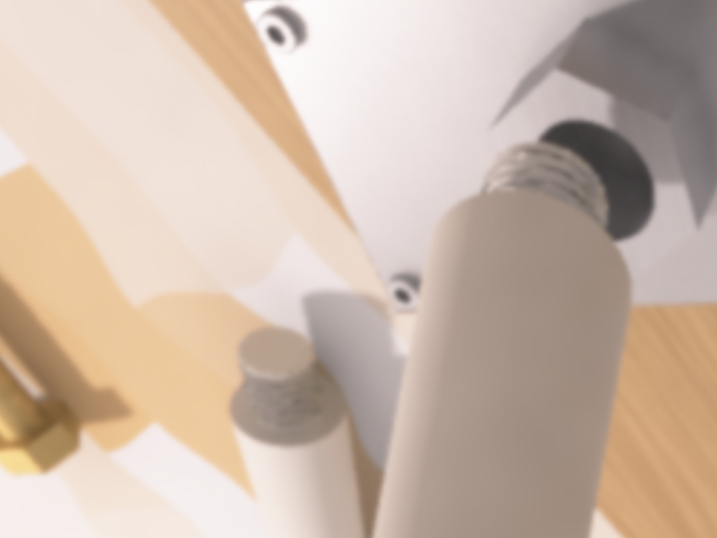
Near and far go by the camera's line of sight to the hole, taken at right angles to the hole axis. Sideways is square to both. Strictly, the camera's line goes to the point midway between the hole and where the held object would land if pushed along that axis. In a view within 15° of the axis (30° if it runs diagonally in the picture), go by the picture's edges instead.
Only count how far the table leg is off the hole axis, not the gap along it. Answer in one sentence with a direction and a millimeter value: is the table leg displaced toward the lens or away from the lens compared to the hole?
It is displaced 1.9 mm toward the lens.
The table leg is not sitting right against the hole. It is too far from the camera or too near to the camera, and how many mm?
Too near to the camera, by 1.9 mm.
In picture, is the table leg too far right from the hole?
No
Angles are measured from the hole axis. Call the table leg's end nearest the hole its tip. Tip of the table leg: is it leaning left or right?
Left.
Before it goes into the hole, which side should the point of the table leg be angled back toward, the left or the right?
It should be angled back toward the right.
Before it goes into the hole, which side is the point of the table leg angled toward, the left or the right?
It's angled toward the left.
